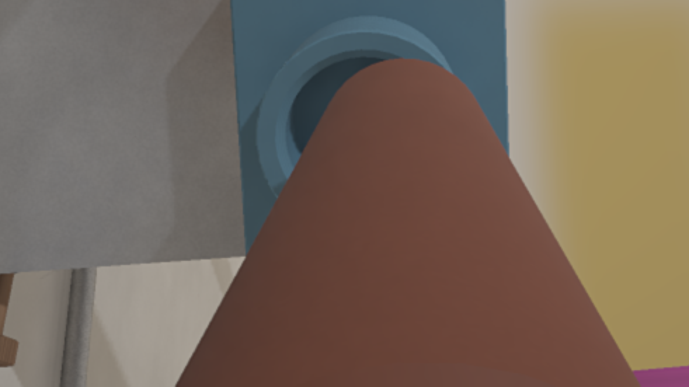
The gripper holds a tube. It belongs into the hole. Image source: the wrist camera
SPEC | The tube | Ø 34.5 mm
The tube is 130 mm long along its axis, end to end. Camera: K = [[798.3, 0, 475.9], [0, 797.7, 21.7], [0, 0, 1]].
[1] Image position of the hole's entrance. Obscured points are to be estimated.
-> (364, 136)
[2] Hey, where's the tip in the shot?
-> (404, 140)
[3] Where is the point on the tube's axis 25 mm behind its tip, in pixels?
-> (404, 170)
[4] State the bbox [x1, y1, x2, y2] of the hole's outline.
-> [284, 58, 443, 212]
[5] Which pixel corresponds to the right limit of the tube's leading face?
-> (486, 138)
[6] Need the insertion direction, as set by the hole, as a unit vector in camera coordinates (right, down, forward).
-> [-0.11, -0.10, 0.99]
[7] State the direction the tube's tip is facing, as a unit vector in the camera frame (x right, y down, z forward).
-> [-0.09, -0.06, 0.99]
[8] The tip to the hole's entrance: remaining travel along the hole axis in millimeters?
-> Can't tell exactly from nearly end-on: probably 13 to 32 mm. A side view would settle it.
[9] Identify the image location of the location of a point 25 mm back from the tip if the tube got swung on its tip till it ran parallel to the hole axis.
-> (407, 175)
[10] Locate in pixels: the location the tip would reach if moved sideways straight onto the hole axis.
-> (362, 154)
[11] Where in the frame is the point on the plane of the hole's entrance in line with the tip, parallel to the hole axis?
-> (402, 123)
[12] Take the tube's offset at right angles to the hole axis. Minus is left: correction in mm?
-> -8.5 mm
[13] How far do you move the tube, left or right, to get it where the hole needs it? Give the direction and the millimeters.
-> 8.5 mm left
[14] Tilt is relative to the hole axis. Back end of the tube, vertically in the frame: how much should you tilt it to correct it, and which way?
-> 2°, down
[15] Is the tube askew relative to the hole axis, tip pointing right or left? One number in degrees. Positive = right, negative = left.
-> +1
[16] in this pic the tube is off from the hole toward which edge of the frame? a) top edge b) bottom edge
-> a
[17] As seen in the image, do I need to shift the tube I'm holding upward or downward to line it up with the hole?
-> downward
